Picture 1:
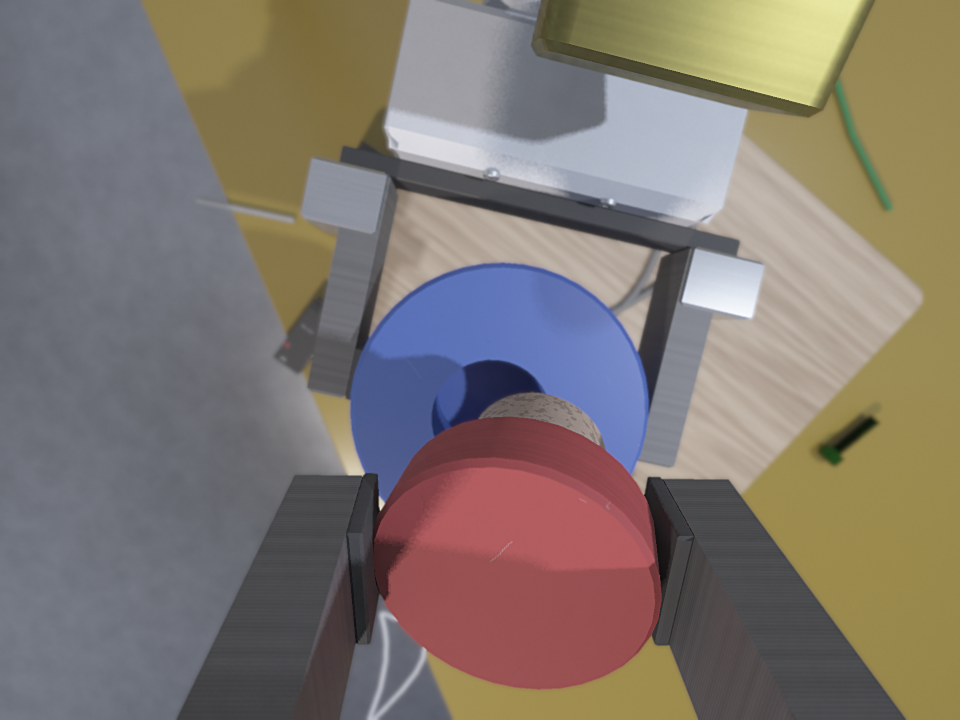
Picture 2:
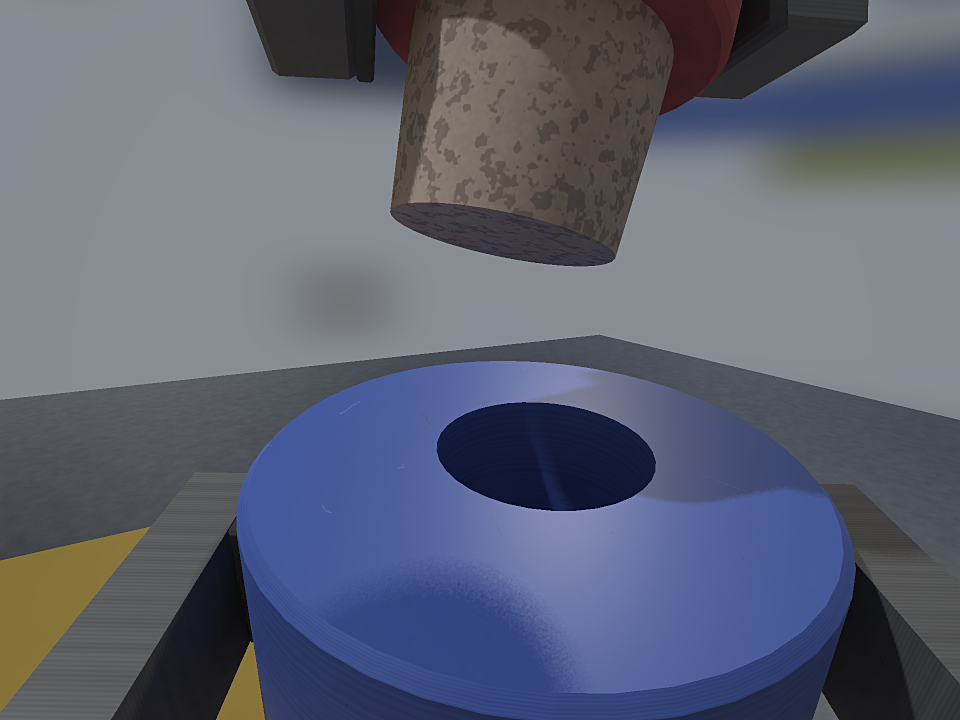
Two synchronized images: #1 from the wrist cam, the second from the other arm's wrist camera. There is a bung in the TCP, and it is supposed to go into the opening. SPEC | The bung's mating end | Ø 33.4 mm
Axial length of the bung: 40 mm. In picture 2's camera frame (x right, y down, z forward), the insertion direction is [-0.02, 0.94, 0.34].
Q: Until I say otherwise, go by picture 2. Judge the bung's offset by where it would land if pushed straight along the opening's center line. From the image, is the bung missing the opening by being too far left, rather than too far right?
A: Yes
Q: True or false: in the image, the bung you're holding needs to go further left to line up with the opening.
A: False
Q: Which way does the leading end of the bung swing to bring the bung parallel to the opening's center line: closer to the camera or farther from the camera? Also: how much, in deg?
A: farther, 19°
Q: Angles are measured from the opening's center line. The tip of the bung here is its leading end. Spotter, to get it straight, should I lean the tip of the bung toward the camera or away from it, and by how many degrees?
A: Away from the camera, 19°
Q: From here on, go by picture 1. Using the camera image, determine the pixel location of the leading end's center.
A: (536, 453)
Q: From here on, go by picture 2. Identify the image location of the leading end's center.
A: (501, 238)
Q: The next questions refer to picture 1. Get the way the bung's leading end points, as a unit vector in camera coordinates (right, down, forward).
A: [0.23, -0.38, 0.90]
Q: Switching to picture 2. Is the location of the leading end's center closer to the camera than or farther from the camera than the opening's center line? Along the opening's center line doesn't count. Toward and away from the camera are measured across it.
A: closer
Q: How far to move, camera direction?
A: 3 mm away from the camera.
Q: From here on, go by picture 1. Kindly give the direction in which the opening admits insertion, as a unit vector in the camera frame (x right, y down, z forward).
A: [-0.02, -0.14, 0.99]
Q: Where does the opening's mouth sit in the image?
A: (491, 419)
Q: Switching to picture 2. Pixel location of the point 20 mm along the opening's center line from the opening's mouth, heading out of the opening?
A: (552, 325)
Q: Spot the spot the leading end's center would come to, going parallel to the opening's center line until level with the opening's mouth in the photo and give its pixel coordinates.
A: (493, 452)
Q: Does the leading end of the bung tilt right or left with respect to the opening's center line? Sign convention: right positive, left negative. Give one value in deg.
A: -9
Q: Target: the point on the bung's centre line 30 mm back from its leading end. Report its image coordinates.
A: (548, 15)
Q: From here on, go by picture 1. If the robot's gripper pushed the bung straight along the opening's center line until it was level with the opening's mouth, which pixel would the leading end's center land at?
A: (520, 418)
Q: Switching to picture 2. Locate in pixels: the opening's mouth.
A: (543, 446)
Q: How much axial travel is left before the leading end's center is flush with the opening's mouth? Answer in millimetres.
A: 32 mm
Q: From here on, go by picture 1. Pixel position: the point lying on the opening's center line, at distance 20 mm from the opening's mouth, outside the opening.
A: (495, 439)
